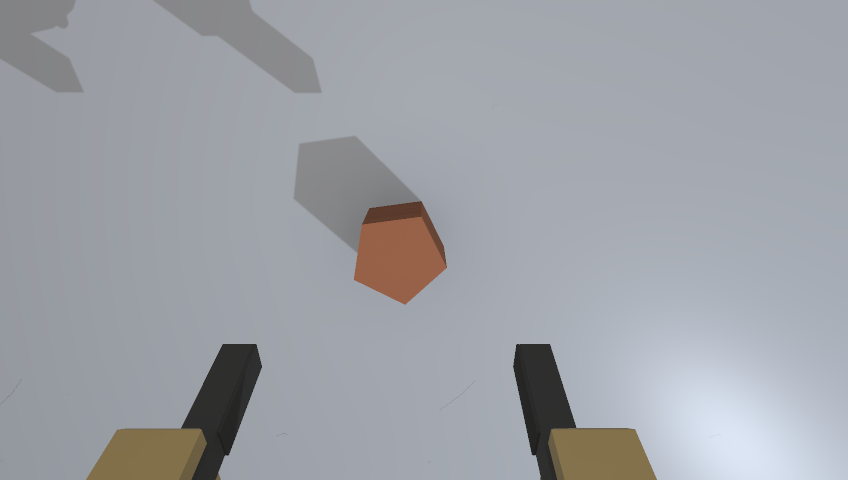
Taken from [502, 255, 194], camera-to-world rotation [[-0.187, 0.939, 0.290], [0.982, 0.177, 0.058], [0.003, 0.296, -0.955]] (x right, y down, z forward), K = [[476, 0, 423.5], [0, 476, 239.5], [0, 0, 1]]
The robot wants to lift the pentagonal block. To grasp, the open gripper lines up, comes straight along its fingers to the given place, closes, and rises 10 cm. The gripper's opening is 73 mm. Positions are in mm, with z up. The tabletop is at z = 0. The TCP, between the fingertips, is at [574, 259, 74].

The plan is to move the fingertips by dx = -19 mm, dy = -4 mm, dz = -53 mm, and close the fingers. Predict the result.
It's held firmly, and lifts cleanly.

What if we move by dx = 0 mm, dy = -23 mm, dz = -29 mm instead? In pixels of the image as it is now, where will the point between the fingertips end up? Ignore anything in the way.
[327, 299]

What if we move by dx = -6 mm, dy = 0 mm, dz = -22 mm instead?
[395, 302]

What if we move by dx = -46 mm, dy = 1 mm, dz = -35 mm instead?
[422, 178]

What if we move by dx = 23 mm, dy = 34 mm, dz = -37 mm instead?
[473, 369]

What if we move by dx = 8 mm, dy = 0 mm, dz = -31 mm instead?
[389, 328]

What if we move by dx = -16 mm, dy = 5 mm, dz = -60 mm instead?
[417, 243]
